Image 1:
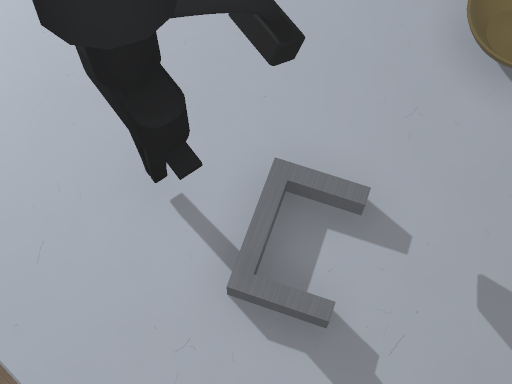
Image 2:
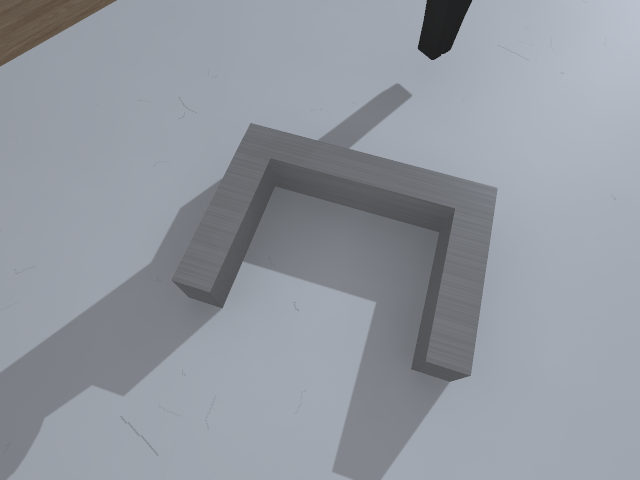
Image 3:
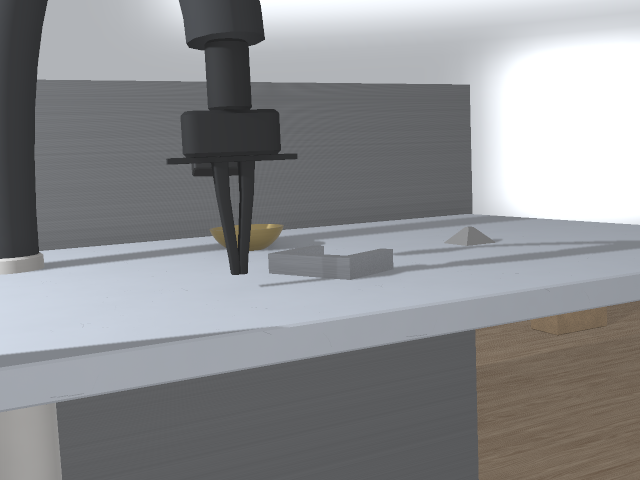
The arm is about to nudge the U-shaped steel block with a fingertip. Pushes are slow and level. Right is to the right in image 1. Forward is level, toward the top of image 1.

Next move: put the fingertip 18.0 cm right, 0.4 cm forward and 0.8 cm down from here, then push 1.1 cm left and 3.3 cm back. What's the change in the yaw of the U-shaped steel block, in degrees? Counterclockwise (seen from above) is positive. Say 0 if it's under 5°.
-11
